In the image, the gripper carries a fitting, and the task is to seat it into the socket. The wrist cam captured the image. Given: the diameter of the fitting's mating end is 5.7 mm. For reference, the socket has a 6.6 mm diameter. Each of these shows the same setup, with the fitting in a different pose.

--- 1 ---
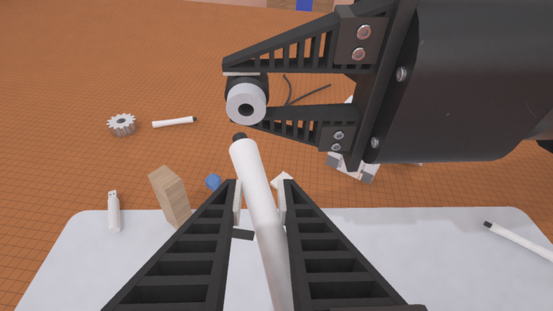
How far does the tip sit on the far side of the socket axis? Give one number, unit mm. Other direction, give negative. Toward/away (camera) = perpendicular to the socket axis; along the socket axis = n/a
3
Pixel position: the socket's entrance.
[246, 110]

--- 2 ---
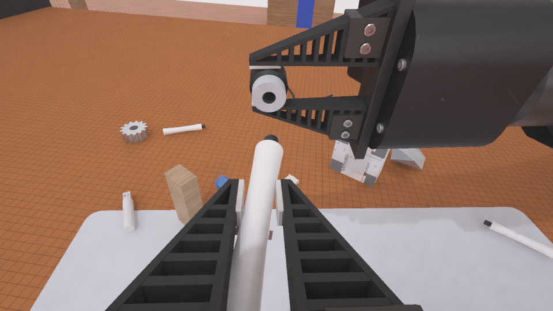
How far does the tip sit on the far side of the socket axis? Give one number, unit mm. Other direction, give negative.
0
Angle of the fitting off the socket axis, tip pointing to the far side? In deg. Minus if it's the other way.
1
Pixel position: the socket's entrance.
[269, 97]

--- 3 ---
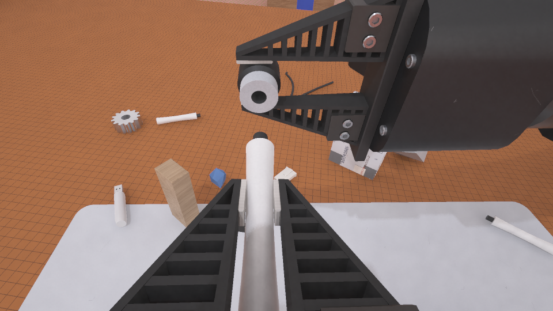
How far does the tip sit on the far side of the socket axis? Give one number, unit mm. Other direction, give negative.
5
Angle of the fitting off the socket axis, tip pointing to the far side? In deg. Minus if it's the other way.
0
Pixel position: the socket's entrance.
[258, 97]

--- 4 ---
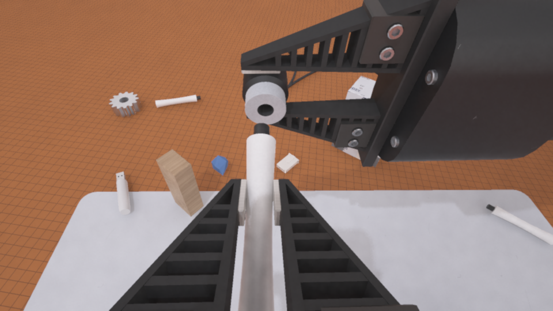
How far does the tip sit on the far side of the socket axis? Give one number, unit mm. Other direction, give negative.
-1
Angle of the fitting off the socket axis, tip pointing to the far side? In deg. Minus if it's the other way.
-9
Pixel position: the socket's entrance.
[265, 110]

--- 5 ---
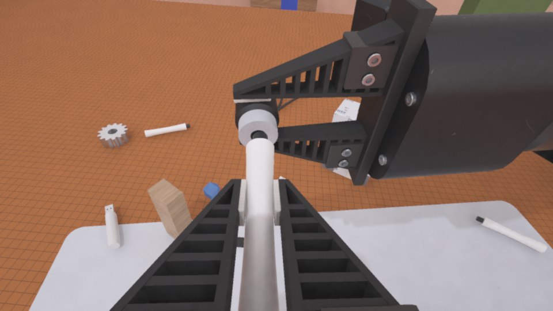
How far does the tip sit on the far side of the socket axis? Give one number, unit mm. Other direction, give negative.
-5
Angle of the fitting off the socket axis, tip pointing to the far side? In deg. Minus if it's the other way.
1
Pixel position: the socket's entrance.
[258, 136]

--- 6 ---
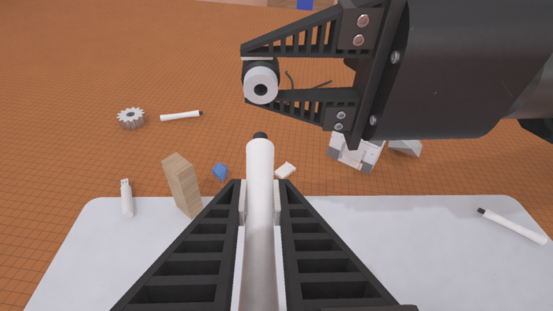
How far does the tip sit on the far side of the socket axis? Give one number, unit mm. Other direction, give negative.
0
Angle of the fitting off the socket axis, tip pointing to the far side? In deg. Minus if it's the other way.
0
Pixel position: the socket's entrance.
[260, 89]

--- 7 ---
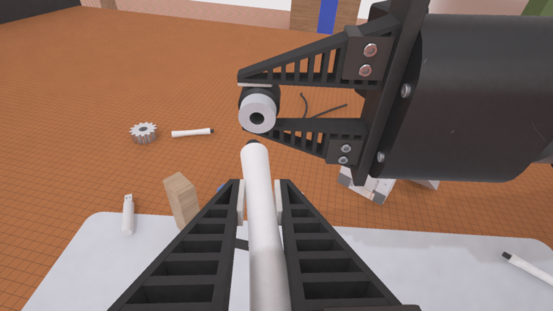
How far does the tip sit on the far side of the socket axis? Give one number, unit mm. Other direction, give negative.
2
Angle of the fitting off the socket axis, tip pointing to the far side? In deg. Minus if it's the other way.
8
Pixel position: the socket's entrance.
[256, 118]

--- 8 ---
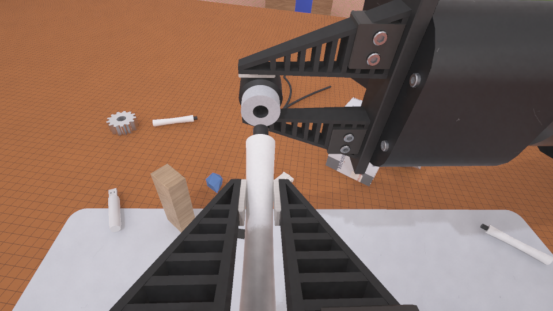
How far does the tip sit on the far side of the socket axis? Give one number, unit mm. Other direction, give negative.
-3
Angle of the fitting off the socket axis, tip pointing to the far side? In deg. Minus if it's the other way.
-12
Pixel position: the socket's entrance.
[260, 111]
